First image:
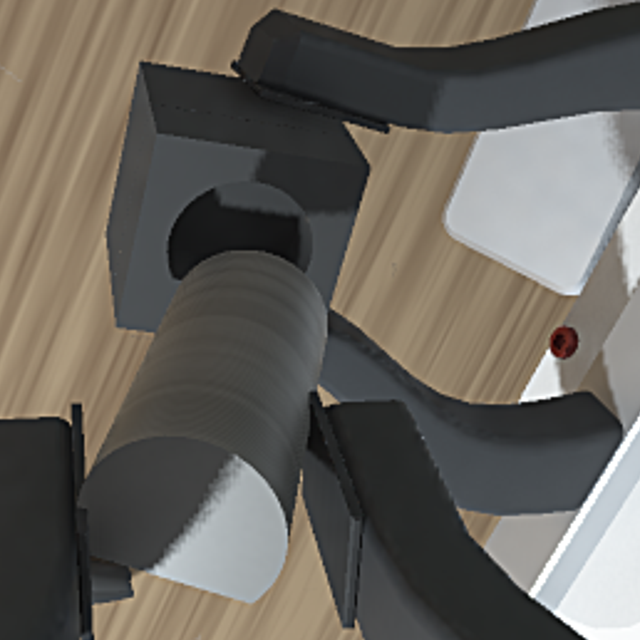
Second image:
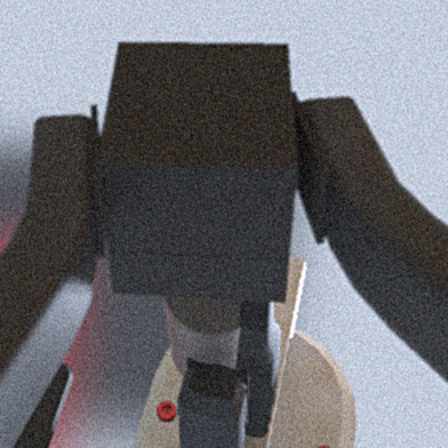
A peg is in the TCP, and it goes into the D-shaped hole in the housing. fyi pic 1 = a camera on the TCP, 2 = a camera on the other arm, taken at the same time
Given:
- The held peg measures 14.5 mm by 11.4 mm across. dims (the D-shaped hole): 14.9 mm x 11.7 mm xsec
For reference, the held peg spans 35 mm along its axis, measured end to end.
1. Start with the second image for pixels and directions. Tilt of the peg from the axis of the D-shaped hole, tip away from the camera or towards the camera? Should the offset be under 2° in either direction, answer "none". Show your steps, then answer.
Tip at [211, 284]
30 mm back along its center line: [210, 340]
If it were straight, that would be at [212, 389]
The difference has a component of 45.4 px away from the camera
At about 5.33 px/mm, that's 45.4 / 5.33 = 8.5 mm
Its back end leans asin(8.5 / 30) = 16° that way, so its tip points towards the camera
So: Towards
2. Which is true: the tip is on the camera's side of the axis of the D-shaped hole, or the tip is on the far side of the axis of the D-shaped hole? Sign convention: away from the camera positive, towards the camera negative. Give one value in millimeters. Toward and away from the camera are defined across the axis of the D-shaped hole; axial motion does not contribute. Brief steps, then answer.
The second image: tip at [211, 284], D-shaped hole at [201, 229]
The first image: tip at [248, 323], D-shaped hole at [240, 249]
Let g be the gap along the axis, d the offset away from the second image's camera, and s the offset to the right in the second image
s ≈ 1.4 mm
In the second image it looks 7.8 mm out along the axis: 0.63 g - 0.78 d + 0.01 s = 7.8
In the first image it looks -1.4 mm across the axis (right is positive): -0.85 d - 0.53 s = -1.4
Solving: g = 13.3 mm, d = 0.8 mm
So: 0.8
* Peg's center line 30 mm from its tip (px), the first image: [192, 493]
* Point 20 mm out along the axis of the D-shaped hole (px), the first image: [271, 347]
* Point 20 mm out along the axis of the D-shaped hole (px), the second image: [202, 314]
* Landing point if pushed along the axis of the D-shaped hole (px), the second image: [211, 225]
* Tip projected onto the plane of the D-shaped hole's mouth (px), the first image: [228, 260]
